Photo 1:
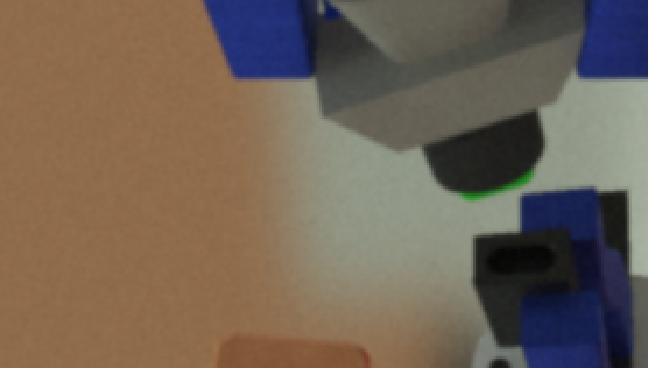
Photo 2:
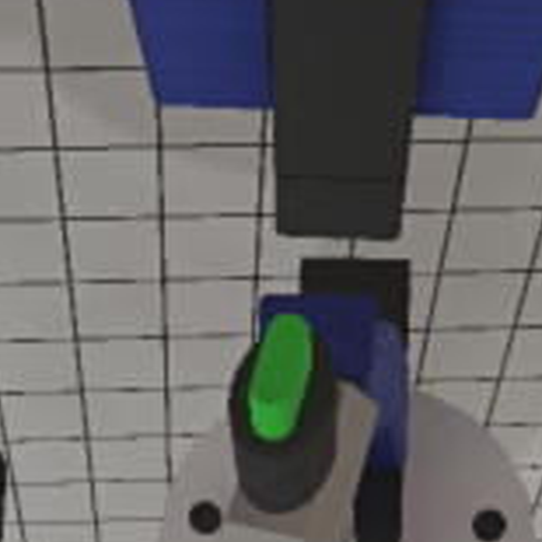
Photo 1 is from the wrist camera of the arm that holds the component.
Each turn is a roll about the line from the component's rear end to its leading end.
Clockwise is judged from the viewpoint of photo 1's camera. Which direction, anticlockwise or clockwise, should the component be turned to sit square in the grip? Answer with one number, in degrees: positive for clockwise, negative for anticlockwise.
12
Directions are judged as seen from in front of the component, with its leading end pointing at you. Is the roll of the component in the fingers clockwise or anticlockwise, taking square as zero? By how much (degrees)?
12° clockwise
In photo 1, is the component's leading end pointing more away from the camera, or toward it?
Away
